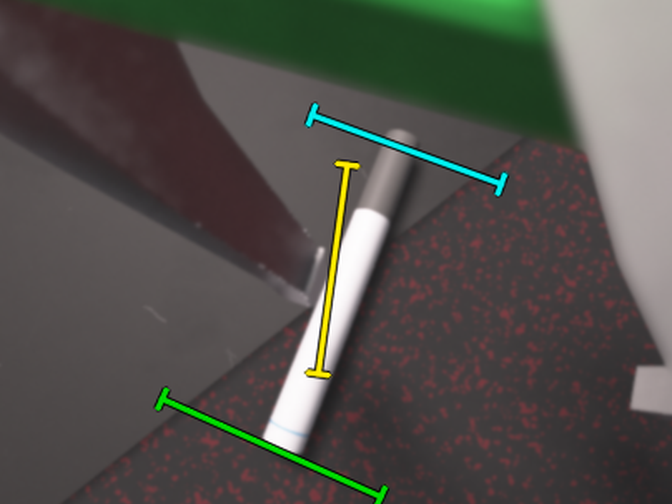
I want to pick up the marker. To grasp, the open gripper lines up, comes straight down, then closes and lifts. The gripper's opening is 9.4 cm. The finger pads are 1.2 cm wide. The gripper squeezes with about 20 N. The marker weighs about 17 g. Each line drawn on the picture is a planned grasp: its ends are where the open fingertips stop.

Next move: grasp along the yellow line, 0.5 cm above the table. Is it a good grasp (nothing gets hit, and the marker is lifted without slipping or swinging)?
No
